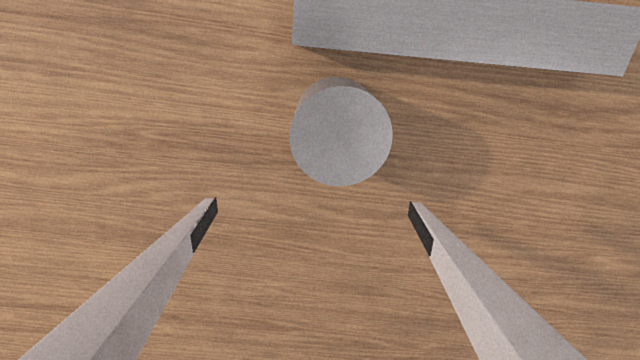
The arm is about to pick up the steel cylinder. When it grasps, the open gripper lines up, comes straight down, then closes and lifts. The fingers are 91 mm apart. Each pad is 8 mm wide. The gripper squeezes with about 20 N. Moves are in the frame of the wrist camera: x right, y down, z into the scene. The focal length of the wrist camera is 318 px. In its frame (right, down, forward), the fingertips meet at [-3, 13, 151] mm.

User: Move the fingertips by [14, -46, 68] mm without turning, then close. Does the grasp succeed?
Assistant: Yes.
